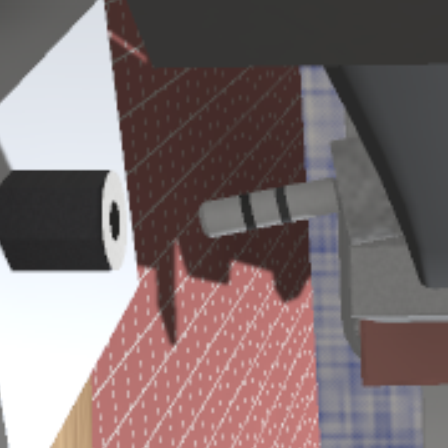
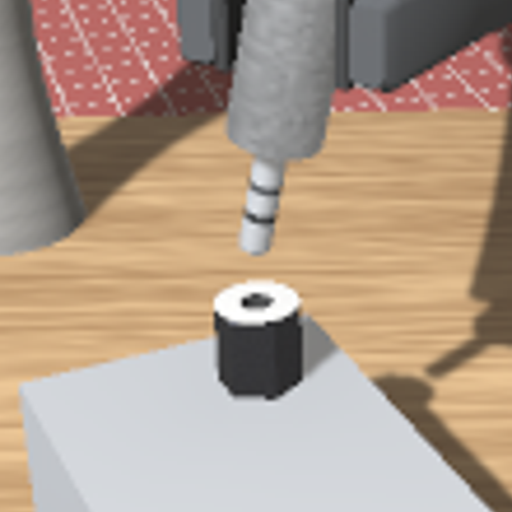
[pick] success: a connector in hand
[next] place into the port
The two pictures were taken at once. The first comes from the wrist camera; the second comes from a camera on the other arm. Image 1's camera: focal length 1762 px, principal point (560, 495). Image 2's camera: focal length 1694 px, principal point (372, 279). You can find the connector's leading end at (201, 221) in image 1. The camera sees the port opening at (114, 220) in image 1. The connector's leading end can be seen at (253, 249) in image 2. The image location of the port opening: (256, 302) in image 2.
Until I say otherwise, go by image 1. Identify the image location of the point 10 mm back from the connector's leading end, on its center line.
(301, 201)
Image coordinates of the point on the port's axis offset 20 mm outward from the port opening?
(319, 221)
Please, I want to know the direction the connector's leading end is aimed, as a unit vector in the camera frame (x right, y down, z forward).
[-0.98, 0.20, -0.06]
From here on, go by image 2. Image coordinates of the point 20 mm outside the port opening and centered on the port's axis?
(248, 136)
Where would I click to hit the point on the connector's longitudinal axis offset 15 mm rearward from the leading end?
(276, 127)
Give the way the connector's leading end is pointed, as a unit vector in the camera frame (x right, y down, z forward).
[-0.19, 0.83, 0.52]
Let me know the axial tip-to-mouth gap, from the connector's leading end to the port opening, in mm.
8.0
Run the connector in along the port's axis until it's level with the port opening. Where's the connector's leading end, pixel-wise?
(257, 314)
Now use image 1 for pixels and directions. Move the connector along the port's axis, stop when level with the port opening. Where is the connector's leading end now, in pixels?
(121, 221)
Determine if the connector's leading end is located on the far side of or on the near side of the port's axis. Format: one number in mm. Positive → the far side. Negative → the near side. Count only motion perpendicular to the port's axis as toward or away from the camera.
2.7
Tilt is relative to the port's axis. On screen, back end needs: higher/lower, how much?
Lower, 11°
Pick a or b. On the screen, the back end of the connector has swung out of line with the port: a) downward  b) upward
b
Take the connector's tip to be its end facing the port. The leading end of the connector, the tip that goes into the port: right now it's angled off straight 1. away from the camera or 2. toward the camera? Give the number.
2
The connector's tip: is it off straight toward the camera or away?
Toward, by 5°.
